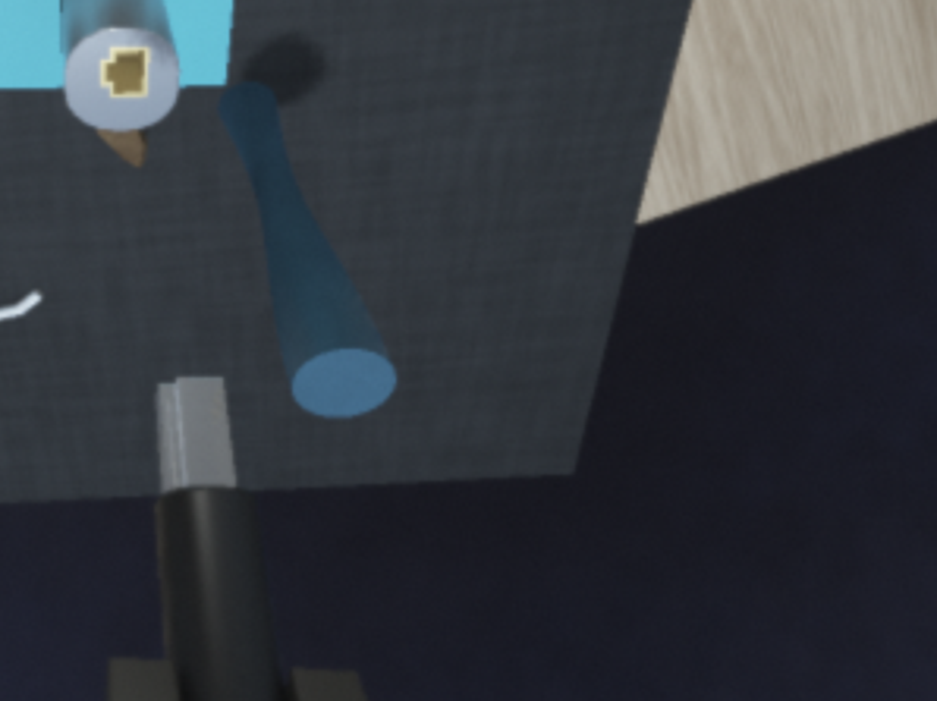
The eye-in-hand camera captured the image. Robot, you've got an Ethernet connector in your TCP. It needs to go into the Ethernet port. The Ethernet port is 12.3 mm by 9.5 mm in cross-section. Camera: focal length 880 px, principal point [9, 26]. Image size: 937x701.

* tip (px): [193, 389]
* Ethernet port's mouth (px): [128, 72]
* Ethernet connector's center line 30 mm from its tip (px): [218, 628]
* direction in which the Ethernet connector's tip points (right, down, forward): [0.03, -0.76, 0.65]
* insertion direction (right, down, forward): [0.04, -0.49, 0.87]
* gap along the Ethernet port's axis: 91.8 mm
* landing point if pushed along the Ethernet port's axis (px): [139, 69]
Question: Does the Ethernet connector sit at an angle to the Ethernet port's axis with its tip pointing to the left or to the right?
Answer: right
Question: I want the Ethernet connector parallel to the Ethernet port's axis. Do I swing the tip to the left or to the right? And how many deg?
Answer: left, 4 degrees
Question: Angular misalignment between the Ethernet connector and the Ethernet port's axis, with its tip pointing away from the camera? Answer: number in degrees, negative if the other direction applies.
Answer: -20
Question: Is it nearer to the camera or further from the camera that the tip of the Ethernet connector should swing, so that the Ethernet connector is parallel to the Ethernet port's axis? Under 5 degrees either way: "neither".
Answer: further
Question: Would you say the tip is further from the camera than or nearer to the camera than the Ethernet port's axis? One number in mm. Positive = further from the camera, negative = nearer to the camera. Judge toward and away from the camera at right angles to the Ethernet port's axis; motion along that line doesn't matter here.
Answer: -0.2
